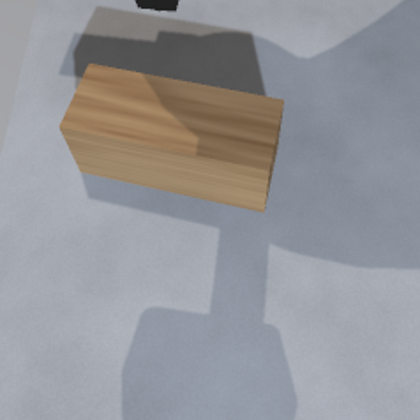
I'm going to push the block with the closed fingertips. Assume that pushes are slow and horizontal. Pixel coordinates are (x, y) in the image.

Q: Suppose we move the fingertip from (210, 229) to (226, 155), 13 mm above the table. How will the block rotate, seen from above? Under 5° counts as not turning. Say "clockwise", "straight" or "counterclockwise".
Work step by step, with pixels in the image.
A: In the image, it goes mostly up.
The center of mass is at (176, 138). Projected to the push's height, it's at (177, 145).
The push's line passes right of the center of mass.
Pushing up, right of the center of mass, turns it counterclockwise.
Answer: counterclockwise
